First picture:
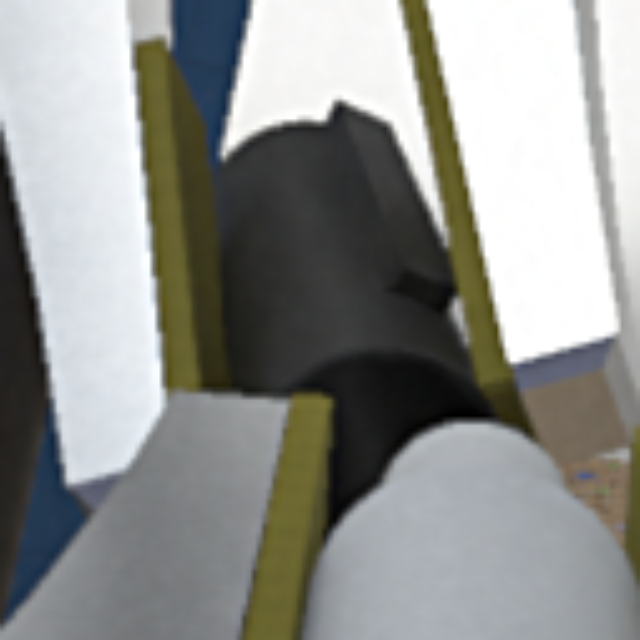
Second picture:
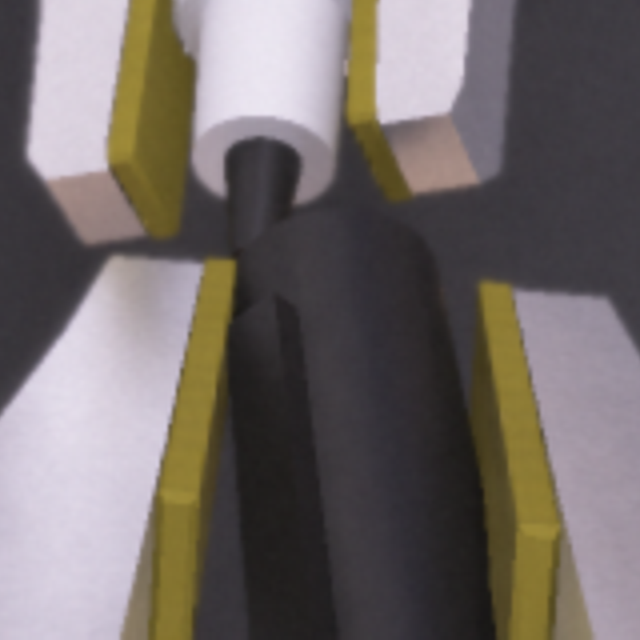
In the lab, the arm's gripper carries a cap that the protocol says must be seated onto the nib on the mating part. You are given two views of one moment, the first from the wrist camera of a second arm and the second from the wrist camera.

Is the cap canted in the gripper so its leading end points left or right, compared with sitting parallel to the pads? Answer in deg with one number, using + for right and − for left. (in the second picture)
-8
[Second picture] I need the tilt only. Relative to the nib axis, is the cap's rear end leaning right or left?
Right
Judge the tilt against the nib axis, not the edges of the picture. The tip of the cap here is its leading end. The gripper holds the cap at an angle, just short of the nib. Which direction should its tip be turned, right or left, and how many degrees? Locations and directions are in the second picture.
Right, 8 degrees
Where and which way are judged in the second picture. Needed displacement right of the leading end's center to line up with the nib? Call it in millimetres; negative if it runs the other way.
-6.0
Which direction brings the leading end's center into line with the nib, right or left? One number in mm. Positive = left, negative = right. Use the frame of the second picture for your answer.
6.0
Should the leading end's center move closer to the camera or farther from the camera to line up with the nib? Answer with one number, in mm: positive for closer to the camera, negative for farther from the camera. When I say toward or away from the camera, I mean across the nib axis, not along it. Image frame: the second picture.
-0.6
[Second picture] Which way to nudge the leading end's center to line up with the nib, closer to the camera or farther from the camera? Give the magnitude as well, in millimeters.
Farther, 0.6 mm
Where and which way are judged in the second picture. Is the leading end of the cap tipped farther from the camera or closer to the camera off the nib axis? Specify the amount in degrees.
Farther, 8°
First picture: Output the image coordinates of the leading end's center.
(380, 467)
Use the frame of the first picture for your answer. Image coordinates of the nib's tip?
(475, 459)
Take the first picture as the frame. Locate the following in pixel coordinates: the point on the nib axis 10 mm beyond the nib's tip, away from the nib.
(475, 403)
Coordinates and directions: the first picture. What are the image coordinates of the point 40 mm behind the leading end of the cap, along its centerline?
(305, 231)
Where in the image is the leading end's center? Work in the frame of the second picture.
(333, 283)
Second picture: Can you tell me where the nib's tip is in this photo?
(254, 262)
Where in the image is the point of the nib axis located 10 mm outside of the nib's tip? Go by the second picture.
(244, 377)
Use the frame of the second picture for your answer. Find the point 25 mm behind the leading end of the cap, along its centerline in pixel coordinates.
(374, 574)
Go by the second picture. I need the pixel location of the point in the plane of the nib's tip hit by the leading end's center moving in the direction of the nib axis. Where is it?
(334, 264)
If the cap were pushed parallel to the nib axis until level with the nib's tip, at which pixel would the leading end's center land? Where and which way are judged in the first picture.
(379, 478)
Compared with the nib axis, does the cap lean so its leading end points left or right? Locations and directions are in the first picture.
Right
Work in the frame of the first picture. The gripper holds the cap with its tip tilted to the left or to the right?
The tip is tilted to the right.
